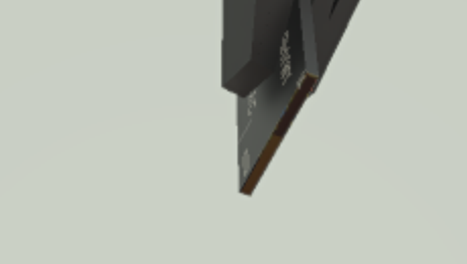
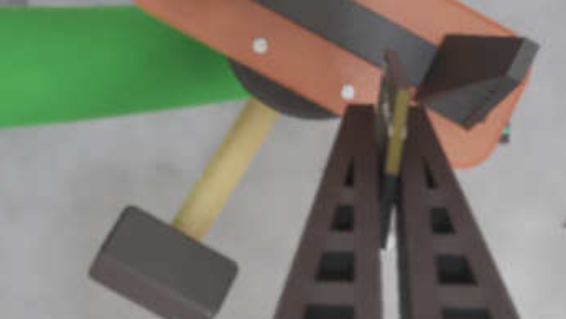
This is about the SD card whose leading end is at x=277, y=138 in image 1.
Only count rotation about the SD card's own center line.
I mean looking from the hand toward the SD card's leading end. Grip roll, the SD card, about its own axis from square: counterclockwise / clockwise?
clockwise
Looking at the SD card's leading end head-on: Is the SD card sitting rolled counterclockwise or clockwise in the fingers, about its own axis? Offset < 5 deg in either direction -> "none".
counterclockwise
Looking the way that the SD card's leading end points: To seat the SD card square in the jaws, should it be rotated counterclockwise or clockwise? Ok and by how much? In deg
counterclockwise, 6 deg
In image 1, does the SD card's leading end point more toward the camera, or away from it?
toward
